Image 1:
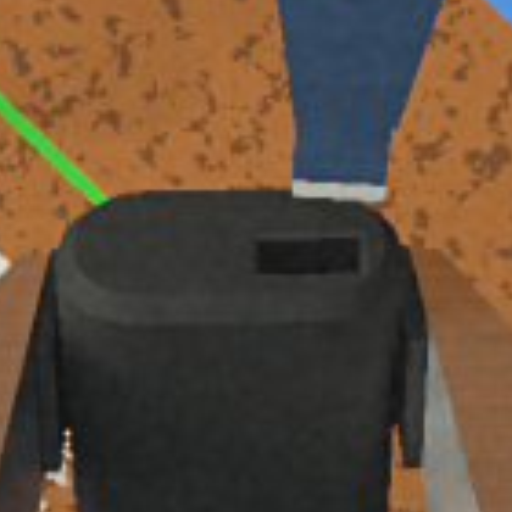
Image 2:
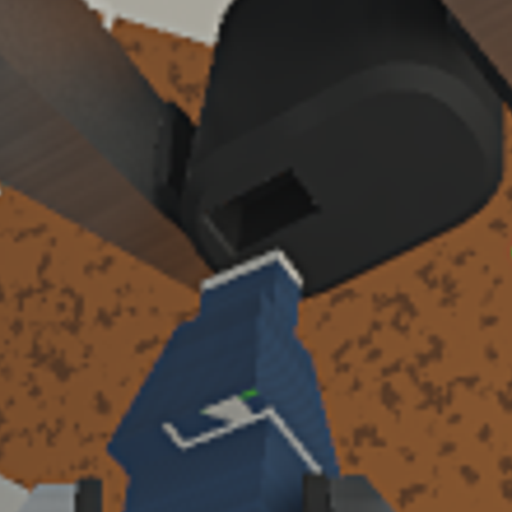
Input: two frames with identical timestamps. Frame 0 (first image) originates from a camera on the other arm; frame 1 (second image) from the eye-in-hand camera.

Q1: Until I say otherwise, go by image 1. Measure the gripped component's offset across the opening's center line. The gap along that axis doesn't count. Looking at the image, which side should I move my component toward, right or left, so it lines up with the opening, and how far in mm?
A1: Left, 2.3 mm
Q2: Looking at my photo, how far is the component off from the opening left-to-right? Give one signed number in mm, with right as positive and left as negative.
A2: +2.3 mm
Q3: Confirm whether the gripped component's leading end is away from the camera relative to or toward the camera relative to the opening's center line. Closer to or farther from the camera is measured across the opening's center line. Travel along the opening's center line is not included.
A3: Away
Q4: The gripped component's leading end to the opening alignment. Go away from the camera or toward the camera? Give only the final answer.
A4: Toward
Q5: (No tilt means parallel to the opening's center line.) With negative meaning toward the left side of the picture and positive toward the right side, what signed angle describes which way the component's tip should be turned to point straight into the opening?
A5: +3°
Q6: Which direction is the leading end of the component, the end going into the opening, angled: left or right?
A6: left
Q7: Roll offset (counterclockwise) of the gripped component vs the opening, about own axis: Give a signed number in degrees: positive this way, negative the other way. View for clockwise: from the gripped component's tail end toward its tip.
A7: -3
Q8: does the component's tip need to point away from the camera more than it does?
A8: yes
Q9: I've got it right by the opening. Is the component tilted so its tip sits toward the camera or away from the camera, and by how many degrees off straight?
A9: Tip toward the camera, 5°
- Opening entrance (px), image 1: (311, 252)
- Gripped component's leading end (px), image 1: (337, 187)
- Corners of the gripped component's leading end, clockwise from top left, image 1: (294, 174), (380, 179), (382, 201), (293, 196)
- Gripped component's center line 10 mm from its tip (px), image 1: (345, 90)
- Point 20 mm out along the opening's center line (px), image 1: (315, 66)
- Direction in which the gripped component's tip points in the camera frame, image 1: [-0.05, 0.90, 0.43]
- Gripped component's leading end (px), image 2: (252, 278)
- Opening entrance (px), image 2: (261, 214)
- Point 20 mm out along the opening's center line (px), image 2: (242, 339)
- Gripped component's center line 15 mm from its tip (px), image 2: (238, 388)
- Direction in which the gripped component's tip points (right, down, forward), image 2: [0.09, -0.60, 0.80]
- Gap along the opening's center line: 5.1 mm
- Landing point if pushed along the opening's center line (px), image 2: (257, 248)
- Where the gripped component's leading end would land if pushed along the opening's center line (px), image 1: (336, 232)
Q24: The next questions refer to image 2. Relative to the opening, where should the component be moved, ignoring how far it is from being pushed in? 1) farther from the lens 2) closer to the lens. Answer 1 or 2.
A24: 2
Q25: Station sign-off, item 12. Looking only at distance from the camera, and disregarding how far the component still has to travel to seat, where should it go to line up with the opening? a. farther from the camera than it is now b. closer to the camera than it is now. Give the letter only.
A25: b
